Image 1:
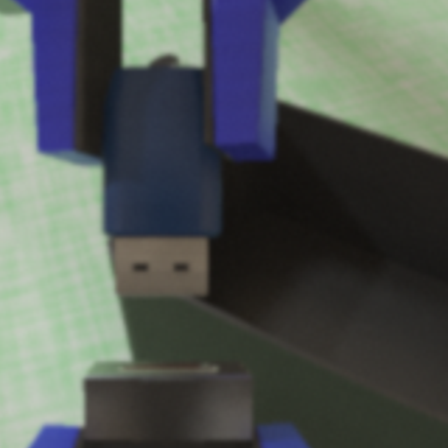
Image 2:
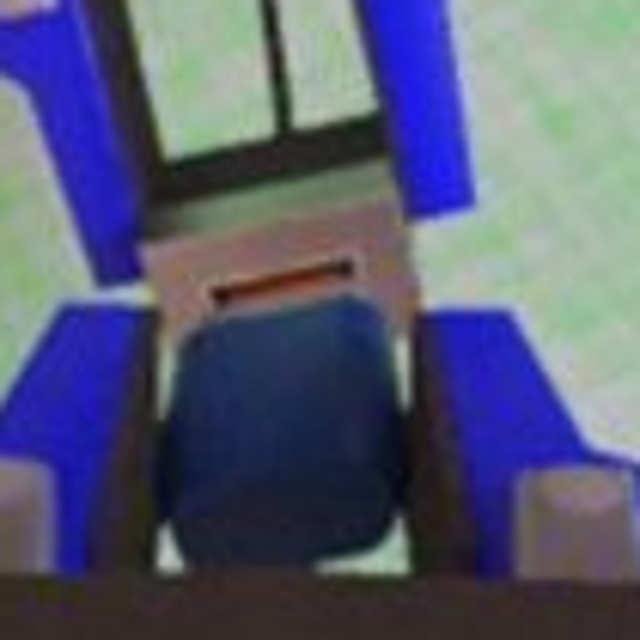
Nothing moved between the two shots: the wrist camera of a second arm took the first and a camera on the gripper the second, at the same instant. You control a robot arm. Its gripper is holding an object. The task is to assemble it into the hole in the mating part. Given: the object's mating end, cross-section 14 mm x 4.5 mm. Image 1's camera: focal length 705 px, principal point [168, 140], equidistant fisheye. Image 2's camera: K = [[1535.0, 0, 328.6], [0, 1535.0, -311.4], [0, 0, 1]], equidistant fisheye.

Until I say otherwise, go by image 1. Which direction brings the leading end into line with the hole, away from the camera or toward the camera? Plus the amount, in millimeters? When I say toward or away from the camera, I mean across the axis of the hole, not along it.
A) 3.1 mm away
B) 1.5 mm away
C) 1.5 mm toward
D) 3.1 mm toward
A
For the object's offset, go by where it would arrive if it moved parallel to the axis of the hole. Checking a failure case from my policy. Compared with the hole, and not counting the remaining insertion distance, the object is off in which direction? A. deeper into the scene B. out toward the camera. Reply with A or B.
B
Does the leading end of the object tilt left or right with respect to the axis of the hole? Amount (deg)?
0 degrees
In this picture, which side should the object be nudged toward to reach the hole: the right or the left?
It should be nudged toward the right.
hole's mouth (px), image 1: [168, 368]
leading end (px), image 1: [161, 294]
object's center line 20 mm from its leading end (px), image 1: [161, 166]
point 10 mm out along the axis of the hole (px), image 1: [168, 306]
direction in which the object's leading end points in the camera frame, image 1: [0.00, 0.99, -0.17]
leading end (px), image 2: [287, 314]
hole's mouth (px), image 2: [285, 294]
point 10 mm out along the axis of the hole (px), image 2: [284, 338]
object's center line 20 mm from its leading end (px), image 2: [284, 420]
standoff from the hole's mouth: 12.1 mm
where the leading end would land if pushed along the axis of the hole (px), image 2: [288, 263]
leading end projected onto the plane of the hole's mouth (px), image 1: [161, 371]
